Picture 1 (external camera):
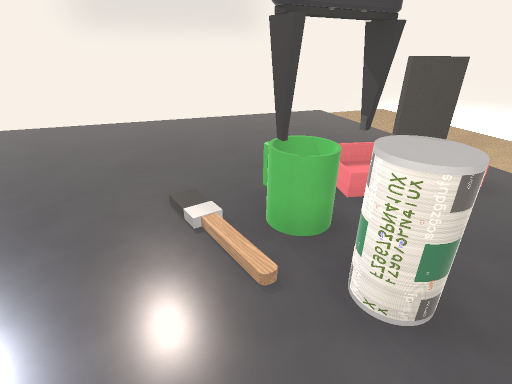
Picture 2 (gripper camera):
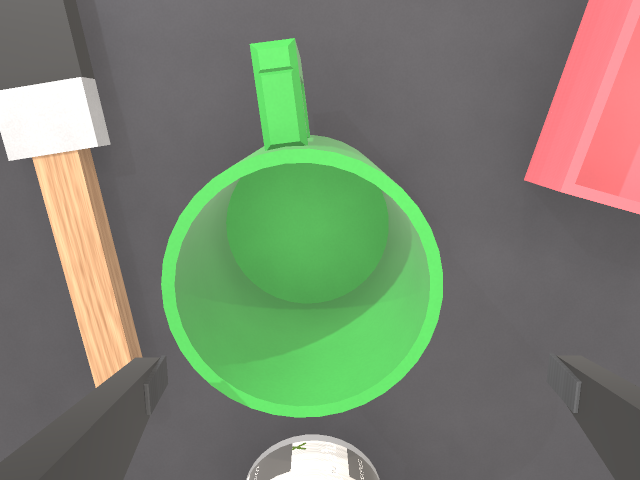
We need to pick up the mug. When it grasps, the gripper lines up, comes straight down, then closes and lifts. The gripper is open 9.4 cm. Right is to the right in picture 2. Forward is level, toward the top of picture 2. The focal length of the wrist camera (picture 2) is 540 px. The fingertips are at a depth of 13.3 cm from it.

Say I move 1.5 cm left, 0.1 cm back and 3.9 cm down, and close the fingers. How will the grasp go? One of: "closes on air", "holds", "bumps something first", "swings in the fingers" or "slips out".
holds

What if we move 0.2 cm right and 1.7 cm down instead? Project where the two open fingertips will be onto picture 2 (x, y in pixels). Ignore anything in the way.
(192, 340) and (529, 339)

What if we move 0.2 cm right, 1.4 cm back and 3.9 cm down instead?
(208, 354) and (498, 353)

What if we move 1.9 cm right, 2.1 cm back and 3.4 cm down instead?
(261, 380) and (556, 378)
